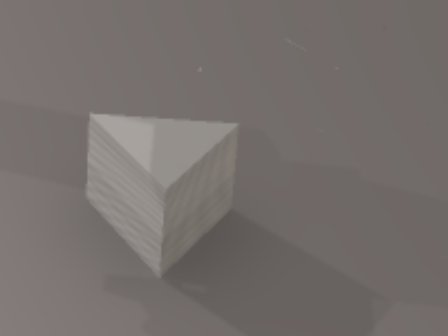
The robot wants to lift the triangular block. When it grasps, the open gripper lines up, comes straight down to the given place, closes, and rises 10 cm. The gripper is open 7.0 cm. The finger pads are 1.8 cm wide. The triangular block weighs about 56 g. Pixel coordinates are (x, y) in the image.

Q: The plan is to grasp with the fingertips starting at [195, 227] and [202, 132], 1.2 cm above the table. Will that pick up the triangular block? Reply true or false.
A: false
